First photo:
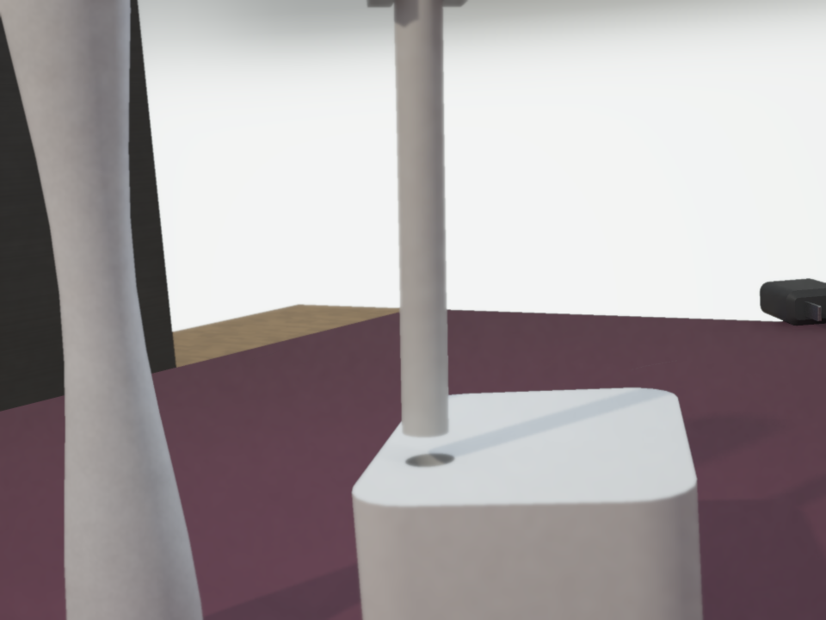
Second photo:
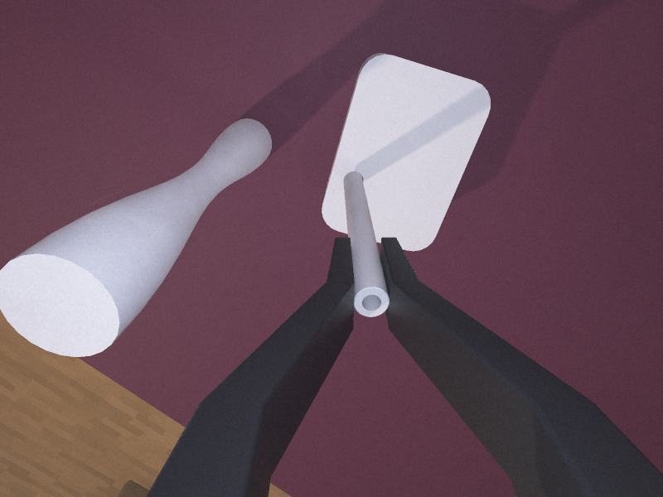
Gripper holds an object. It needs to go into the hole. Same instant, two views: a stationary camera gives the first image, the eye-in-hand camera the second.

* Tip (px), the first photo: (425, 431)
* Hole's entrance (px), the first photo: (430, 460)
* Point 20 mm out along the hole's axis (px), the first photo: (421, 345)
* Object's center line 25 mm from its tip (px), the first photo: (423, 288)
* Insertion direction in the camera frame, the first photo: [0.08, 0.99, 0.14]
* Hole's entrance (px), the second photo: (353, 181)
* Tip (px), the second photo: (352, 181)
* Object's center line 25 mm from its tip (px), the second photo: (355, 200)
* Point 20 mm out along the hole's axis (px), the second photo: (353, 195)
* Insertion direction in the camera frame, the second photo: [0.06, -0.44, 0.90]
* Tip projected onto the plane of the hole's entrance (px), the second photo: (353, 177)
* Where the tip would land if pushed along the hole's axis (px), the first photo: (427, 458)
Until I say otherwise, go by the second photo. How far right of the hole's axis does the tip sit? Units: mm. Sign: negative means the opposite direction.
-0.3
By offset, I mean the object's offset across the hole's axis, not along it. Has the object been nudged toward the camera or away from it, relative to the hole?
Toward it
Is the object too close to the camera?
Yes.
